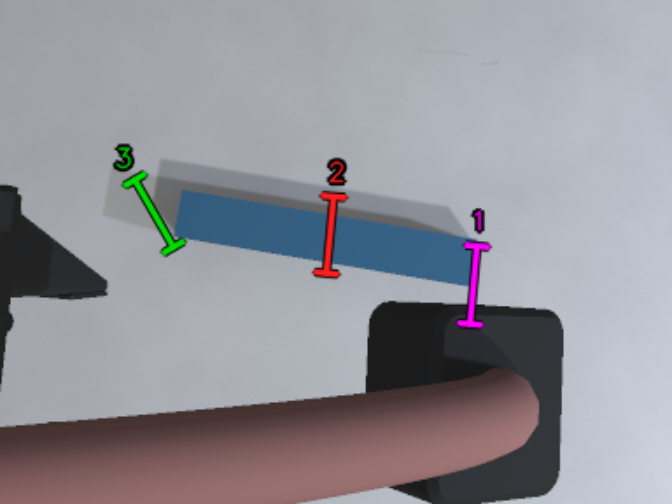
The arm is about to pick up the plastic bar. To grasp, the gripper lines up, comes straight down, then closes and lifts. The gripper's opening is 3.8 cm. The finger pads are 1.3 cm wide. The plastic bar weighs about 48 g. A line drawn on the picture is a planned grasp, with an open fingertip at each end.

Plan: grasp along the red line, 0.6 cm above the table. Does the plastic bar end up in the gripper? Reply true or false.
true
